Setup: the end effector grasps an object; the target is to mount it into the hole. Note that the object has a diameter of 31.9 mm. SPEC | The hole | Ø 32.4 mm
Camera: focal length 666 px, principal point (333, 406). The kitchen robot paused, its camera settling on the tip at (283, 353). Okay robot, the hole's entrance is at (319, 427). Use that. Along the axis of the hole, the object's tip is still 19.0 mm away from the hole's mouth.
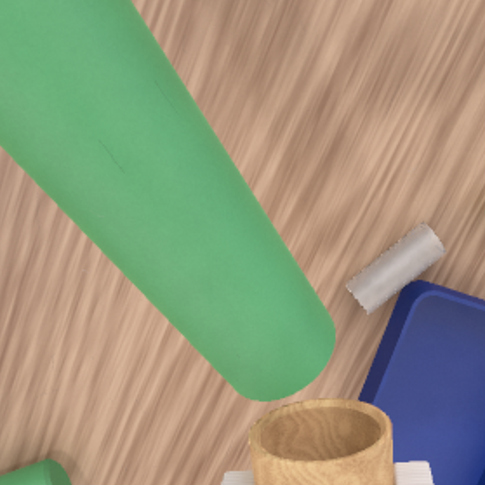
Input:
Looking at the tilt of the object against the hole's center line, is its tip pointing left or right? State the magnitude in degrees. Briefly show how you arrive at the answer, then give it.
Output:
Tip at (283, 353)
50 mm back along its center line: (178, 219)
If it were straight, that would be at (261, 153)
The difference has a component of 81.8 px left
At about 4.56 px/mm, that's 81.8 / 4.56 = 17.9 mm
Its back end leans asin(17.9 / 50) = 21° that way, so its tip points right
=> right, 21°

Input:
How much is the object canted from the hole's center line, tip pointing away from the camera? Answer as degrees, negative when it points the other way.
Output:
30

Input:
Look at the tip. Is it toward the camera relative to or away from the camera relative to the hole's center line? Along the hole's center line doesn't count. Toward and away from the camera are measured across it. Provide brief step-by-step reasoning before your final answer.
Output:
Tip at (283, 353), hole at (319, 427)
Gap along the axis ≈ 19.0 mm
Pushed straight in, it lands at (290, 416)
Its miss has a component of 13.5 px away from the camera
Scale that way ≈ 1.63 px/mm
Offset = 13.5 / 1.63 = 8.3 mm
=> away

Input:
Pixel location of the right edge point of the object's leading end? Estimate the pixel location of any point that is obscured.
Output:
(331, 336)

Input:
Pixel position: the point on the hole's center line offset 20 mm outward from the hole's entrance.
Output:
(313, 357)
